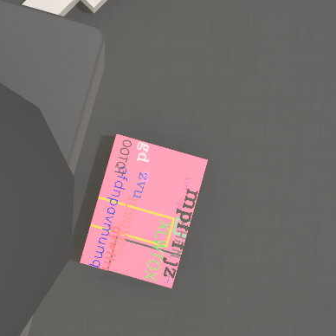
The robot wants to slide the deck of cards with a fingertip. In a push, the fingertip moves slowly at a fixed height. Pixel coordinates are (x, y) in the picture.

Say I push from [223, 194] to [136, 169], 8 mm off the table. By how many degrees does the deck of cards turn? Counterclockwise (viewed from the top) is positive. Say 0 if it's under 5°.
45
